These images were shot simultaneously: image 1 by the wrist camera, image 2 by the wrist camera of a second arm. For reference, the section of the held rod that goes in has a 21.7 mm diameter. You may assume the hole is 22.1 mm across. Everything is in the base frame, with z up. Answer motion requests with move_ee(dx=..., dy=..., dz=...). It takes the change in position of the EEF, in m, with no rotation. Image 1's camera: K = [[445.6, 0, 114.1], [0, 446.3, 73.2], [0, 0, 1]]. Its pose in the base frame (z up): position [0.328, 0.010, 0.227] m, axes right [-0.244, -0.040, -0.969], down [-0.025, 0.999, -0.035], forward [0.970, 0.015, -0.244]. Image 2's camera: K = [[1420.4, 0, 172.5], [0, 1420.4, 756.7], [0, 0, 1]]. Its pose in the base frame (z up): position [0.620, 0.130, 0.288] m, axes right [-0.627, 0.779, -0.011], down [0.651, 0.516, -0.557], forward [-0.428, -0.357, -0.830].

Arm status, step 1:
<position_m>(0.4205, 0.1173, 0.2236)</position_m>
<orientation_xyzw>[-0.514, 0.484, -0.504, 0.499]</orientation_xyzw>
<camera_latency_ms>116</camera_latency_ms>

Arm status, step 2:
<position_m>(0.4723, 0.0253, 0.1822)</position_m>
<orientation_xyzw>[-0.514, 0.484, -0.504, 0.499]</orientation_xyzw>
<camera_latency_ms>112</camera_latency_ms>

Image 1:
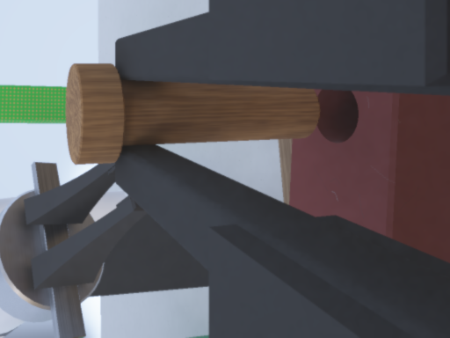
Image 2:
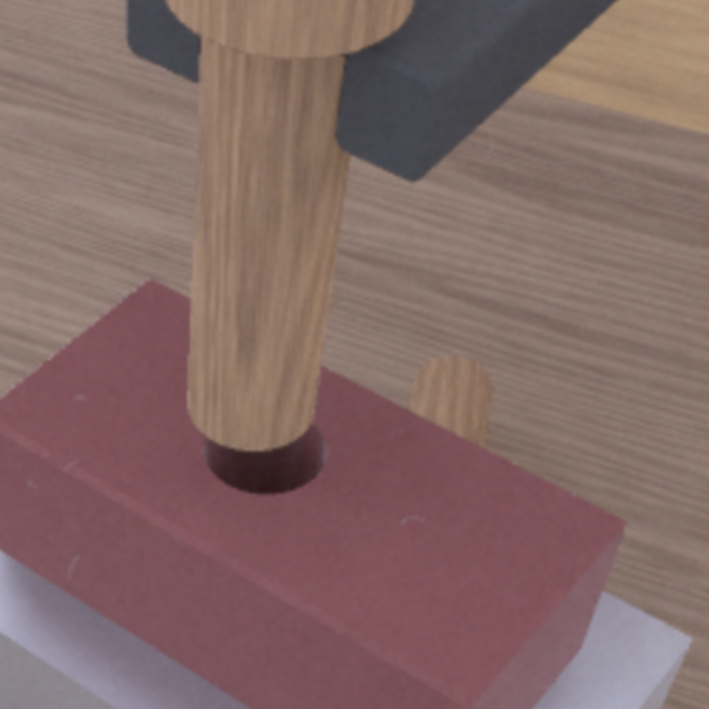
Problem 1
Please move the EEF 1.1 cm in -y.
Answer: move_ee(dx=0.0000, dy=-0.0110, dz=0.0000)
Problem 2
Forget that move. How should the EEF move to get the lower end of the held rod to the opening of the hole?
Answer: move_ee(dx=-0.0037, dy=0.0010, dz=-0.0106)
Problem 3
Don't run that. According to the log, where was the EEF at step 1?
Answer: (0.4205, 0.1173, 0.2236)
